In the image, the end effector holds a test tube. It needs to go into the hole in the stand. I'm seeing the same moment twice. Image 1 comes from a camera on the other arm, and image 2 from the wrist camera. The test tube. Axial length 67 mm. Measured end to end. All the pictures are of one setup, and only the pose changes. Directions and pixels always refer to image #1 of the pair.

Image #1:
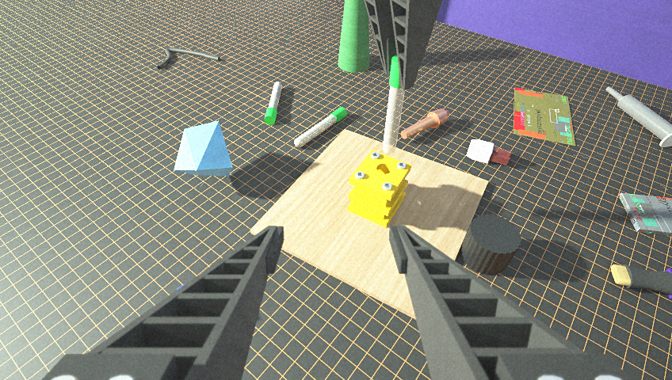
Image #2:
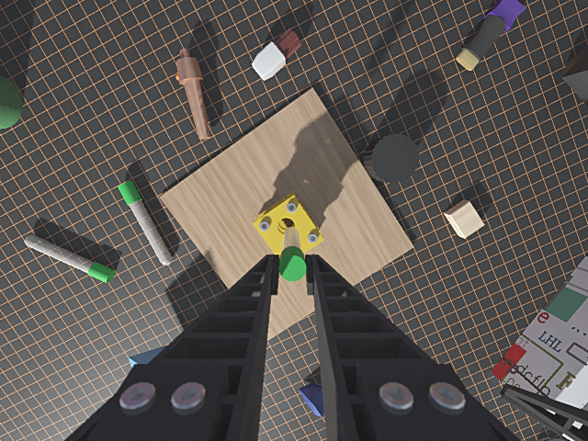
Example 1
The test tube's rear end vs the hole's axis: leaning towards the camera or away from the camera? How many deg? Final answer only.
0°

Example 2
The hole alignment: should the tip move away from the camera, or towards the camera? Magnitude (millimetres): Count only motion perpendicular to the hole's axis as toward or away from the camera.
3.1 mm away

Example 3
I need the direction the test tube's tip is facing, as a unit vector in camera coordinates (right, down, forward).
[-0.01, 0.69, 0.72]

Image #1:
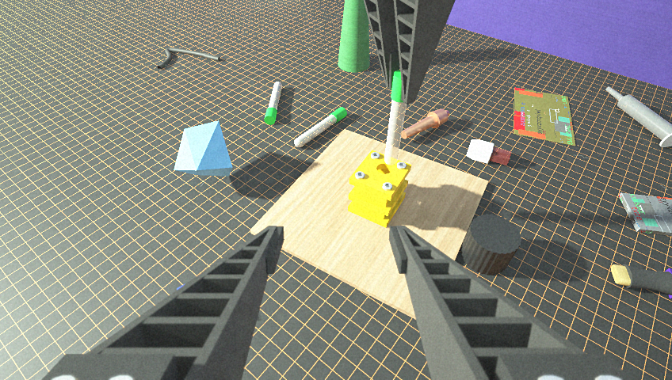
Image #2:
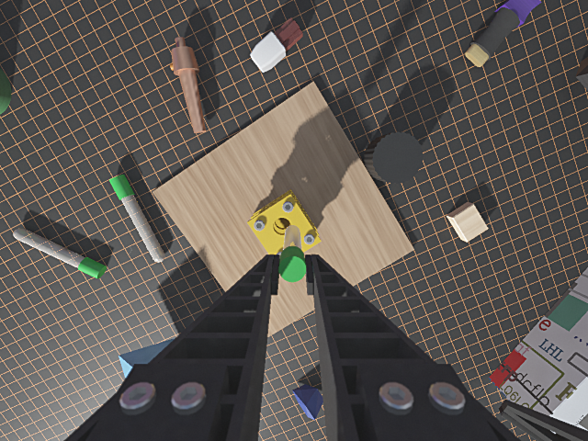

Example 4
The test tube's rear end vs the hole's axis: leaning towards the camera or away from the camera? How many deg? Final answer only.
0°

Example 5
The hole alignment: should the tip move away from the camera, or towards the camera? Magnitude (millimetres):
5.5 mm away

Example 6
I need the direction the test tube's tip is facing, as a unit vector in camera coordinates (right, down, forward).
[-0.01, 0.69, 0.72]

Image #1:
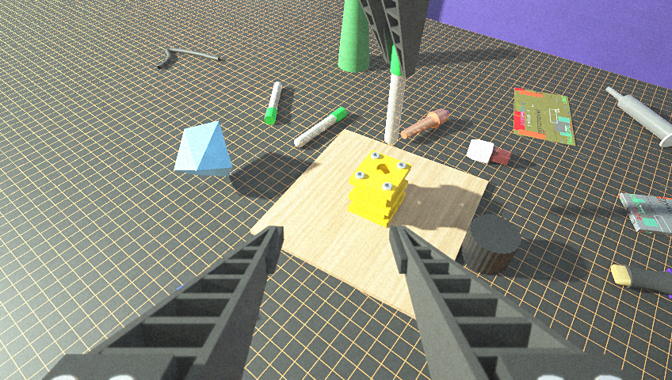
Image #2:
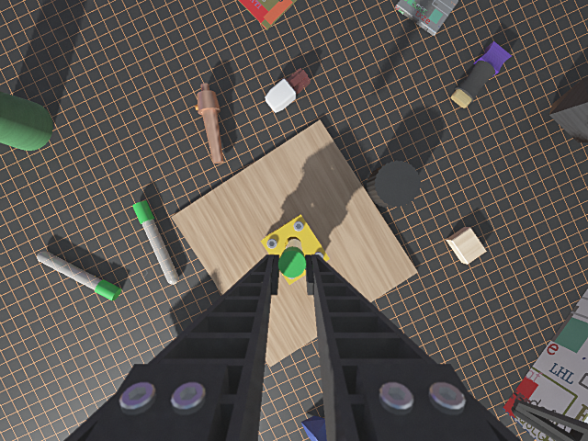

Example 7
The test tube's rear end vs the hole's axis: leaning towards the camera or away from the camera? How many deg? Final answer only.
1° away

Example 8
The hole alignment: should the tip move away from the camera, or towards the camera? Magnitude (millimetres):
0.4 mm towards

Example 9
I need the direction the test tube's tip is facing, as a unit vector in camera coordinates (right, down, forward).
[0.00, 0.70, 0.71]

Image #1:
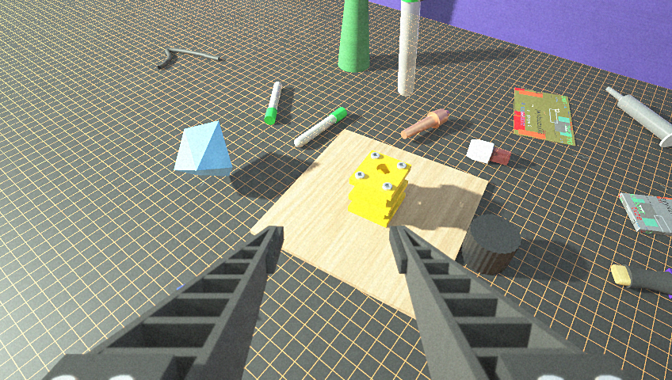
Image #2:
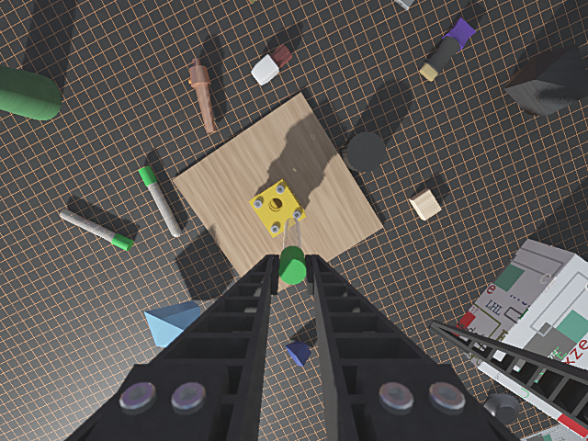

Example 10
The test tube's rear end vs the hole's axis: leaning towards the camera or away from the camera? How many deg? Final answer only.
4° towards

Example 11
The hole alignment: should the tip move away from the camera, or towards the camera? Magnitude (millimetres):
11.6 mm away

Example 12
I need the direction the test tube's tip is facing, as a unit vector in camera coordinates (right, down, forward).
[0.09, 0.65, 0.75]

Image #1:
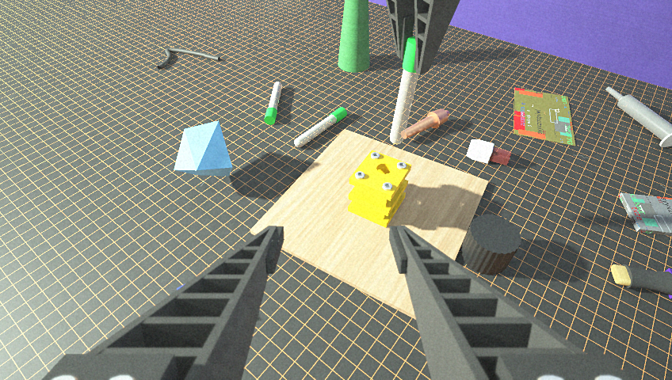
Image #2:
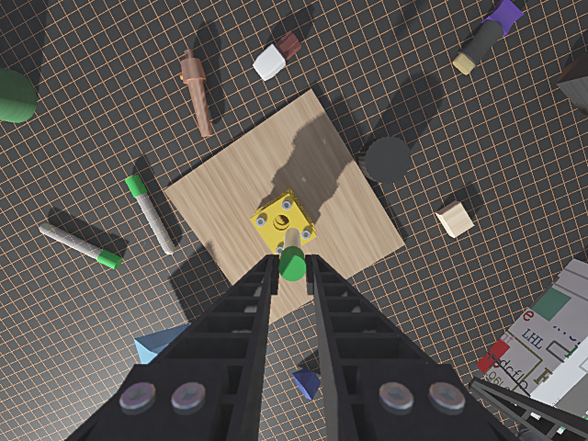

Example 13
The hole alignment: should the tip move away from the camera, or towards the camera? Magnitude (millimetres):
6.6 mm away

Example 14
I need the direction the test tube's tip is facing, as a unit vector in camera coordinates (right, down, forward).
[-0.06, 0.69, 0.72]

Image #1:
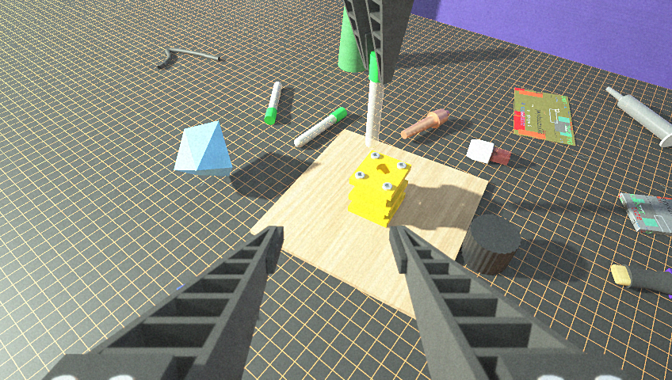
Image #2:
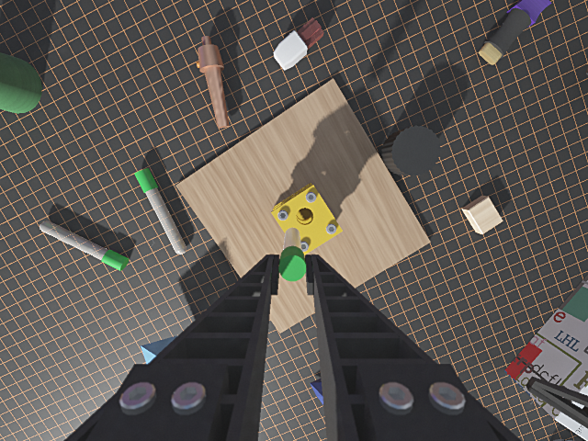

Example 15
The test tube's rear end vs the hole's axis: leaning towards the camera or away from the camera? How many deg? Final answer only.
0°

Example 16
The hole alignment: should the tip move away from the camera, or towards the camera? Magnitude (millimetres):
2.0 mm towards

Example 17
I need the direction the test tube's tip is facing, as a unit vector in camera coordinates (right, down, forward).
[-0.01, 0.69, 0.72]
